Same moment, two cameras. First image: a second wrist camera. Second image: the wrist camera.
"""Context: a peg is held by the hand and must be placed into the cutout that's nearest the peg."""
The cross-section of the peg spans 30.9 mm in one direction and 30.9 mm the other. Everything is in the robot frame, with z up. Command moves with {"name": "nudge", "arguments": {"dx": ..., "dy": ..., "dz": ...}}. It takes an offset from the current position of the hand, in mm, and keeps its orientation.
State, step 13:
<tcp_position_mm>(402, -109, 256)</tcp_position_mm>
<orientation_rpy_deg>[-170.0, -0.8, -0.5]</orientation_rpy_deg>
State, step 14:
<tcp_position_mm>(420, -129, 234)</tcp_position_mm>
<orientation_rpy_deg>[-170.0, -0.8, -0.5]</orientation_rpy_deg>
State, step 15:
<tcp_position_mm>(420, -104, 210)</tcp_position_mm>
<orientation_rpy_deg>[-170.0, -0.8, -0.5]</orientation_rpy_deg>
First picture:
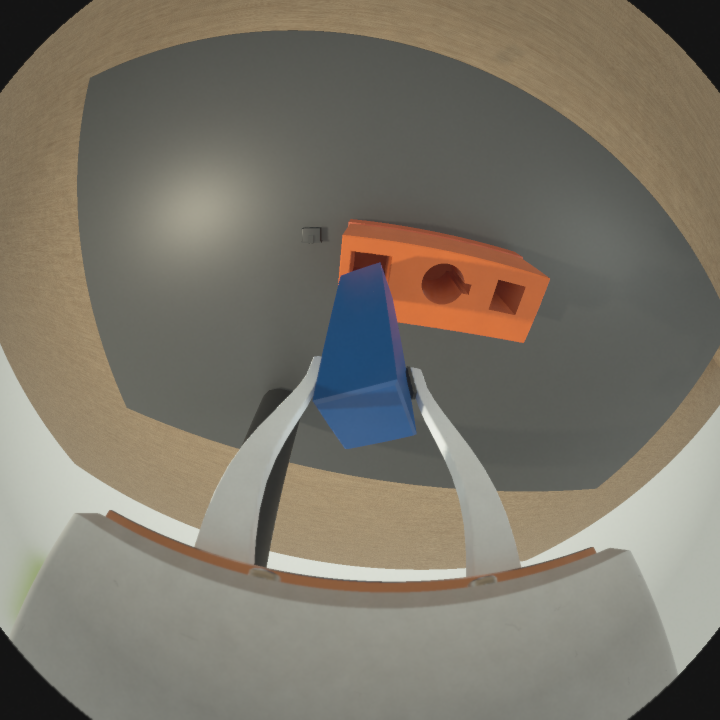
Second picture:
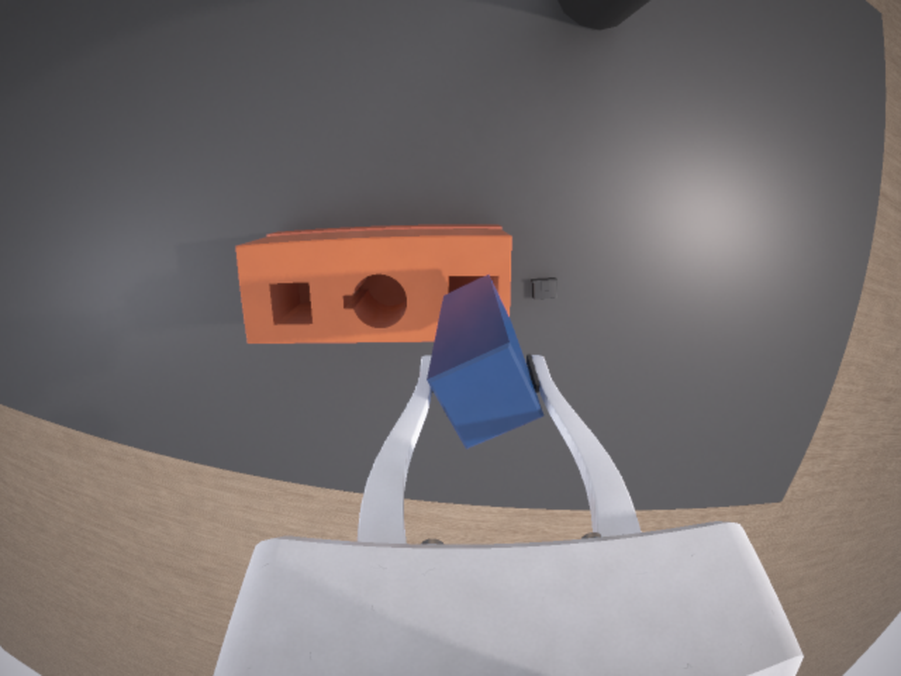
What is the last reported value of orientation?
[-170.0, -0.8, -0.5]
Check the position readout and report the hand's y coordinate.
-104 mm
